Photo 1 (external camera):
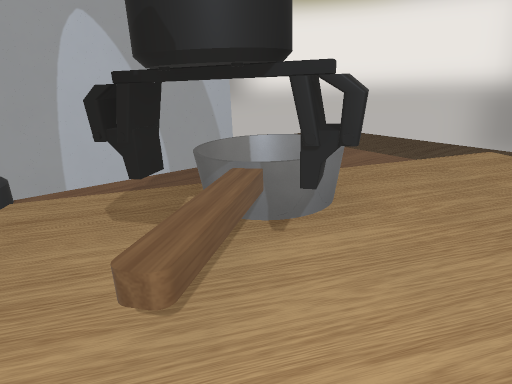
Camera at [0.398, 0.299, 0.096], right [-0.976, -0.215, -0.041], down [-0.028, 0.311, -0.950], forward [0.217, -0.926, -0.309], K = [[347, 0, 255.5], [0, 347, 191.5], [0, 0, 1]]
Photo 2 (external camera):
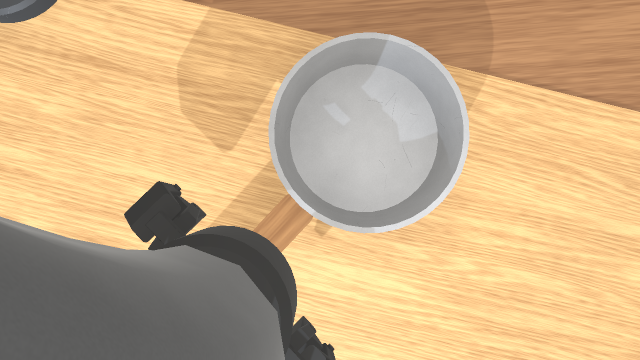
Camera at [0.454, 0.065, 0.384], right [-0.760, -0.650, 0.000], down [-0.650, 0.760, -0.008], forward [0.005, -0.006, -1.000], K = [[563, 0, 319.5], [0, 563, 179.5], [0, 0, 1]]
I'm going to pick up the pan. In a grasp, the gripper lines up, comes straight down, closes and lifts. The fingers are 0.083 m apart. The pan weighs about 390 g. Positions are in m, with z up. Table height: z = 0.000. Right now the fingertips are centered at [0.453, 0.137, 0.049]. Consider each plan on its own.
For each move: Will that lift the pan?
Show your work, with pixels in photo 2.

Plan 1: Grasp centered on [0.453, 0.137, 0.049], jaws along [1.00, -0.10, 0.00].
Open fingertips: [193, 227] and [289, 328]
Their height above the table: 0.049 m
Way in: clear.
Between the pads: nothing. They close 0.009 m short of it.
Answer: No

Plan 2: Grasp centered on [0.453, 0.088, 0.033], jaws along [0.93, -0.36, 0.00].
Open fingertips: [265, 155] and [329, 272]
Their height above the table: 0.033 m
Way in: a finger hits the pan at [275, 136].
Answer: No
